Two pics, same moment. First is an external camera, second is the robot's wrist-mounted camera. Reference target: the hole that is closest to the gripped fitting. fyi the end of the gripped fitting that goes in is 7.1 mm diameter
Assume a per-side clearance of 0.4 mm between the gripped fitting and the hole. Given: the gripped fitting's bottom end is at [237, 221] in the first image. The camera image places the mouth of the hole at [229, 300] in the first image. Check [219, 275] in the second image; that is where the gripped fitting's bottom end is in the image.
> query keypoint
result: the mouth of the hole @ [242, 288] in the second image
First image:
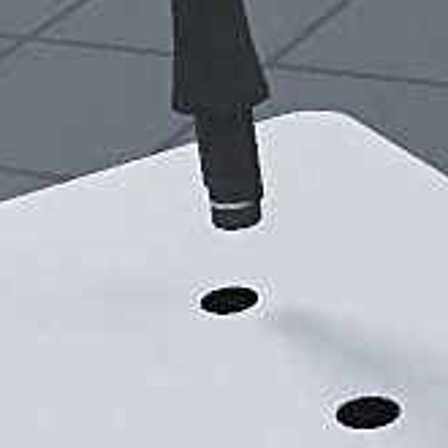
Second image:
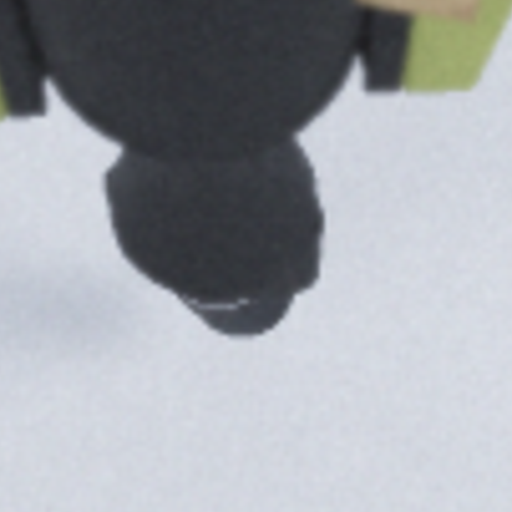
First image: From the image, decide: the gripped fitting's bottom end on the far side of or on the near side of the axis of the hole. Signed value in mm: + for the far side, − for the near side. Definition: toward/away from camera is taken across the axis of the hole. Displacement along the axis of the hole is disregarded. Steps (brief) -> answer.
The first image: tip at [237, 221], hole at [229, 300]
The second image: tip at [219, 275], hole at [242, 288]
Let g be the gap along the axis, d the offset away from the first image's camera, and s the offset to the right in the first image
s ≈ 2.5 mm
In the first image it looks 10.8 mm out along the axis: 0.89 g + 0.46 d = 10.8
In the second image it looks 1.4 mm out along the axis: 0.31 g - 0.75 d - 0.59 s = 1.4
Solving: g = 11.6 mm, d = 1.0 mm
Answer: 1.0
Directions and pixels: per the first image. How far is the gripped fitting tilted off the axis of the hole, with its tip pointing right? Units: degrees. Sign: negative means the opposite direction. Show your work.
Tip at [237, 221]
30 mm back along its center line: [209, 18]
If it were straight, that would be at [214, 23]
The difference has a component of 4.3 px left
At about 7.3 px/mm, that's 4.3 / 7.3 = 0.6 mm
Its rear end leans asin(0.6 / 30) = 1° that way, so its tip points right
Answer: 1
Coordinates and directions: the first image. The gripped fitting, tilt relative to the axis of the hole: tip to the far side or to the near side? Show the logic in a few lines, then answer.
If it were straight, the gripped fitting would be seen about 64° from end-on
It's seen about 69° from end-on
Its rear end leans 69 - 64 = 5° to the far side, so its tip points to the near side
Answer: Near side
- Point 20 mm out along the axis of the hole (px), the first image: [213, 173]
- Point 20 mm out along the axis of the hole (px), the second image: [218, 204]
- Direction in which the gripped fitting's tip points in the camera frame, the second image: [-0.04, 0.24, 0.97]
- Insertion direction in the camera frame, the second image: [0.04, 0.27, 0.96]
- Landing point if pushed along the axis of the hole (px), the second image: [233, 319]
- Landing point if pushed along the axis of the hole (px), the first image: [246, 295]
